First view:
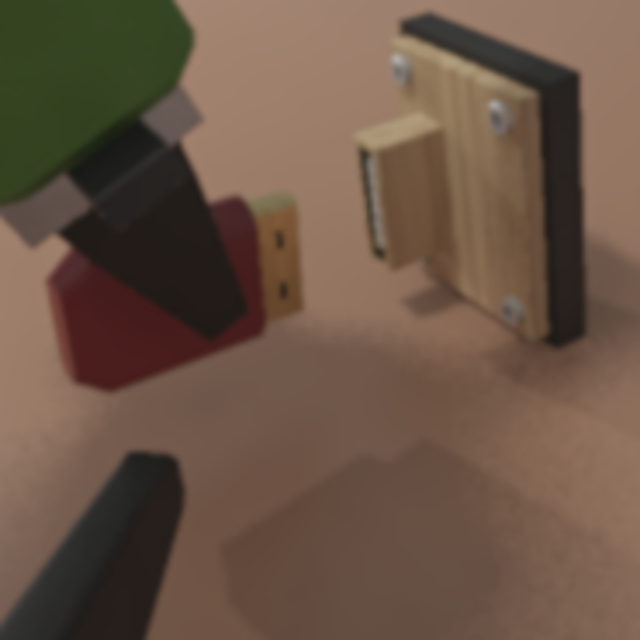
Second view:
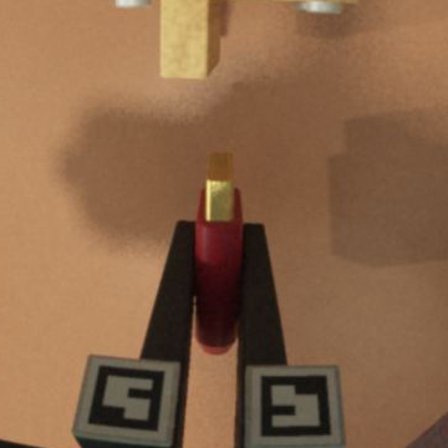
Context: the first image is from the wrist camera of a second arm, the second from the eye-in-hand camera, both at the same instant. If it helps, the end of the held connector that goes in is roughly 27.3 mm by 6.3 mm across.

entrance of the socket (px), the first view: (372, 205)
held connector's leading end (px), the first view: (294, 251)
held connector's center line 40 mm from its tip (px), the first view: (104, 316)
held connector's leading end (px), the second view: (221, 165)
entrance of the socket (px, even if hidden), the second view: (193, 69)
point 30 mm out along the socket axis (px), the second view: (190, 187)
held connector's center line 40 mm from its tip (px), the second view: (217, 306)
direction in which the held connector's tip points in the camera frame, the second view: [0.00, -0.99, -0.15]
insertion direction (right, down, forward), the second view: [0.02, -0.98, -0.21]
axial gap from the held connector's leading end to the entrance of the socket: 23.3 mm
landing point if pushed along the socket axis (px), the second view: (224, 70)
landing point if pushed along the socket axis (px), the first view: (390, 214)

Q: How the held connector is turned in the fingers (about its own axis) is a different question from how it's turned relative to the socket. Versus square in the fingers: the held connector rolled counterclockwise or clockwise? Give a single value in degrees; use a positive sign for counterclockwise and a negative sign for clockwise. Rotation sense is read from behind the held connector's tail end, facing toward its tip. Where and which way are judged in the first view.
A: 0

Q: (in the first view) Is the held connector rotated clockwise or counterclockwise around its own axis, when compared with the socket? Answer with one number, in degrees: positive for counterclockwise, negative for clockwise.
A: -4

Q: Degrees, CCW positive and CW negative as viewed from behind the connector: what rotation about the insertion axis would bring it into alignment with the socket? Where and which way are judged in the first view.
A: 4°

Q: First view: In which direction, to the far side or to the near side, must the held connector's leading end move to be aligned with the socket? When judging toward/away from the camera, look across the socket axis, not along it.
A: far side

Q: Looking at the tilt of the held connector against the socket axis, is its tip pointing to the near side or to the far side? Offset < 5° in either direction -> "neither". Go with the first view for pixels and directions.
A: neither
